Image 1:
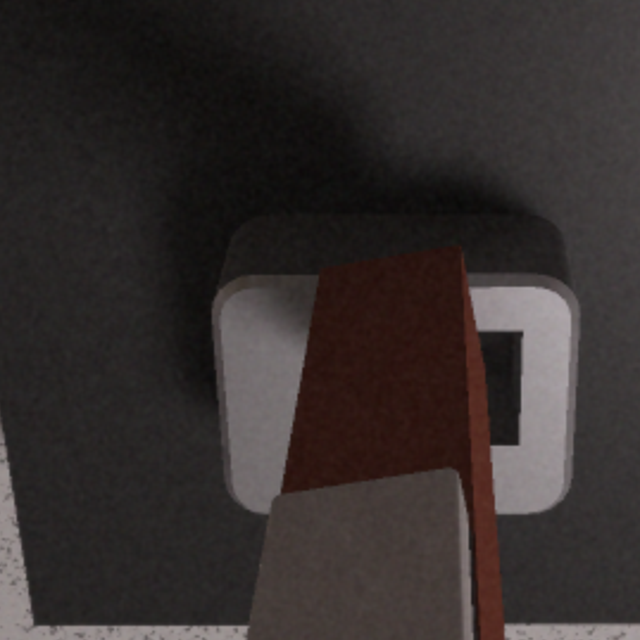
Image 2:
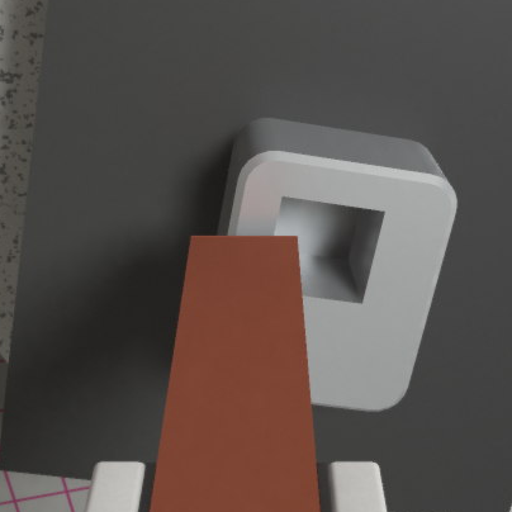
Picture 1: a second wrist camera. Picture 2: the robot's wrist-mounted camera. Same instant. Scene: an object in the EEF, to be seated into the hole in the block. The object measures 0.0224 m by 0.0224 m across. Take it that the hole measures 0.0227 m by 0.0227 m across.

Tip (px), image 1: (403, 319)
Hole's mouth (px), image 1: (453, 389)
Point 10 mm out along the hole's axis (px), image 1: (454, 423)
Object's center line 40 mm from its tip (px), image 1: (398, 451)
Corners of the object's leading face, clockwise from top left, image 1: (320, 268), (460, 244), (484, 369), (349, 391)
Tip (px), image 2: (244, 283)
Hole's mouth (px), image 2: (323, 251)
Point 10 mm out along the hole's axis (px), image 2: (328, 271)
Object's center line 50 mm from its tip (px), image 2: (240, 414)
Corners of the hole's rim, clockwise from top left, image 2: (282, 196), (385, 211), (362, 303), (262, 290)
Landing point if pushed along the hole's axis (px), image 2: (243, 274)
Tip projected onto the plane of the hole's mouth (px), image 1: (404, 305)
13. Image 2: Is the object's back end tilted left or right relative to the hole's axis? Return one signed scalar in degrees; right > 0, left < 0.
-3.5
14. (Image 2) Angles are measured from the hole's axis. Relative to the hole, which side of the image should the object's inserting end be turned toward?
Left
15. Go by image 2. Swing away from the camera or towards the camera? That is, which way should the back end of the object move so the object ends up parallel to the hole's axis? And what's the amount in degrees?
Away, 1.2 degrees
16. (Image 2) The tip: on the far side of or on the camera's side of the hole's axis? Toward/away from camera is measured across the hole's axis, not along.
Far side
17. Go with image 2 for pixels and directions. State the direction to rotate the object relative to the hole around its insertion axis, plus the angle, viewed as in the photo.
clockwise, 10.4°
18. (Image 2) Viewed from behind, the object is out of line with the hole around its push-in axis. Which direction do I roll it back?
Clockwise
